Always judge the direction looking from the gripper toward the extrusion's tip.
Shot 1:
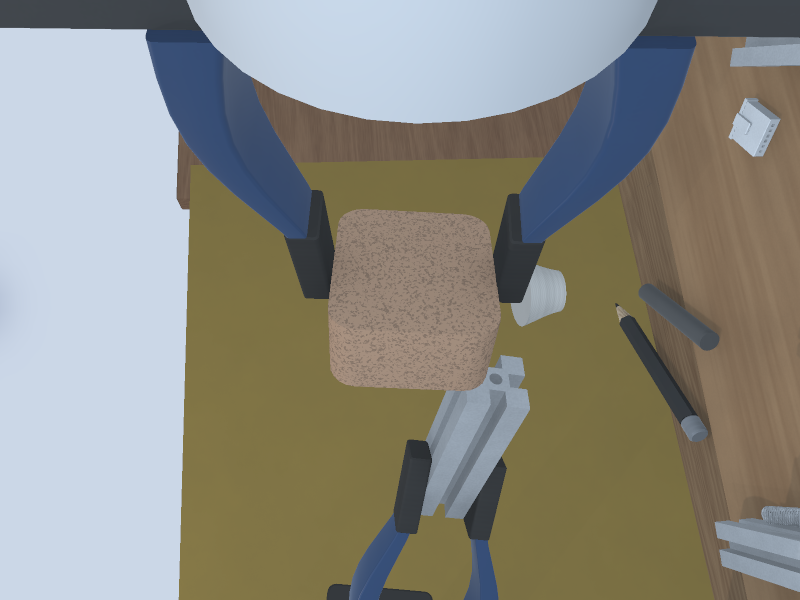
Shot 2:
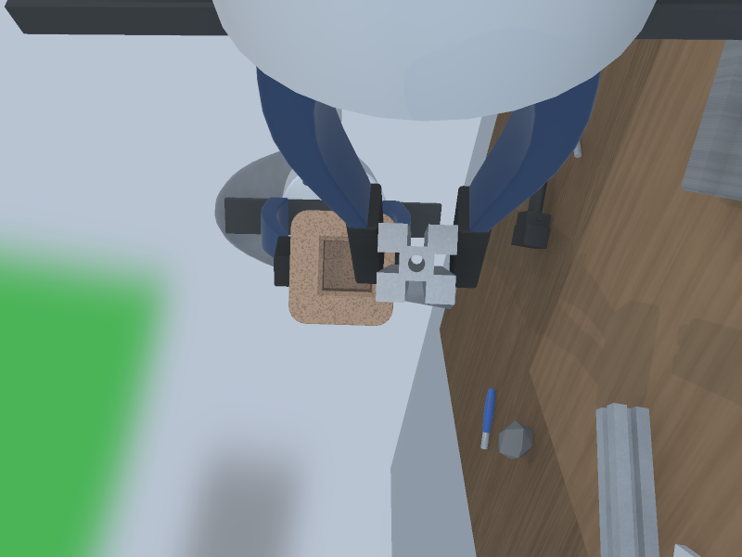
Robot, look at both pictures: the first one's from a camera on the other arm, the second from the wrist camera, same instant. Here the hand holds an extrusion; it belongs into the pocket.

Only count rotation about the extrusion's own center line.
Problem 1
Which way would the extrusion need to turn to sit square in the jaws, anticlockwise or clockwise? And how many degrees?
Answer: 0 deg

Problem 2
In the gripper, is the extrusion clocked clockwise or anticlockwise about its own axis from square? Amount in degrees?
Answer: 0 deg

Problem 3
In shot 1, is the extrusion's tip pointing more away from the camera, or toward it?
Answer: toward
